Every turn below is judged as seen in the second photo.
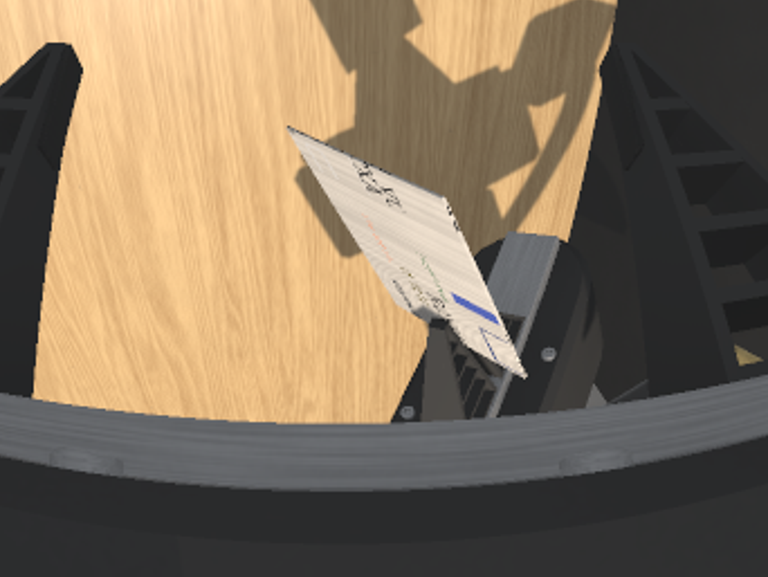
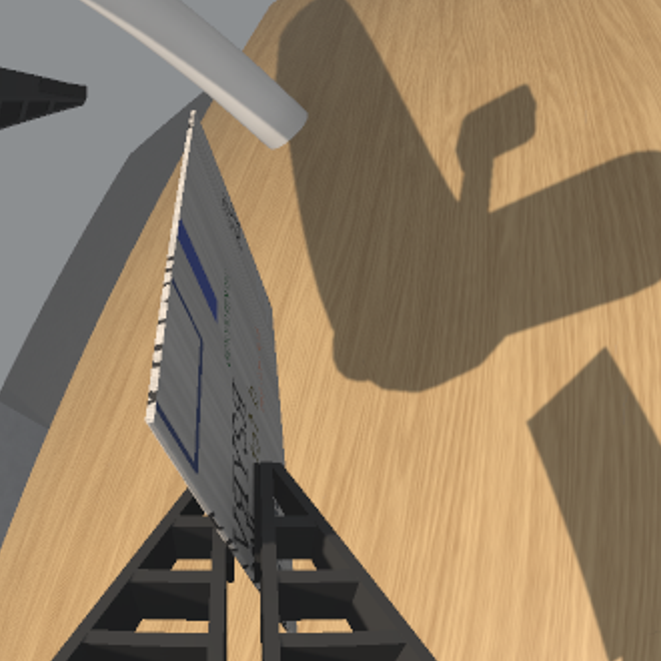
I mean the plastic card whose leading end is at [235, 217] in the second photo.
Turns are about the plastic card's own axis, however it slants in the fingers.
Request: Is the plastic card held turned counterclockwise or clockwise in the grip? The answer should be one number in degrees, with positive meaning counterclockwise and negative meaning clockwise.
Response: 18
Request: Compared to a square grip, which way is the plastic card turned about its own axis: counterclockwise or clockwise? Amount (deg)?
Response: 18° counterclockwise
